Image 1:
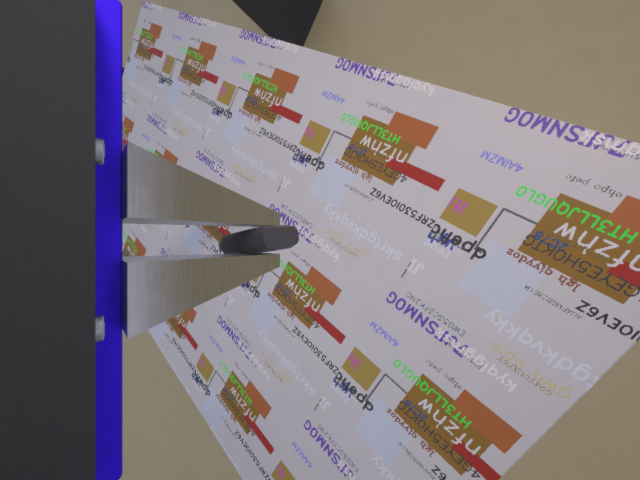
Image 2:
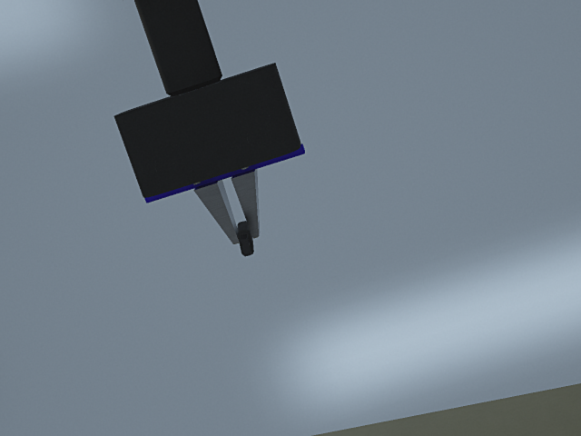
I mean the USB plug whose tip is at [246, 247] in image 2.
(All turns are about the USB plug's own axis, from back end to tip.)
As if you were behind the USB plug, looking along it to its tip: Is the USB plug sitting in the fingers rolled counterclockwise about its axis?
yes

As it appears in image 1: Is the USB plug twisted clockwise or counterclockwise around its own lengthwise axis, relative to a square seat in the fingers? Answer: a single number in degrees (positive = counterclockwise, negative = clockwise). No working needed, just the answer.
7

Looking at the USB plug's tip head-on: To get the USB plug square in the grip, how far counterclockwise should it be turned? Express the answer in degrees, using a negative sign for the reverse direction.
7
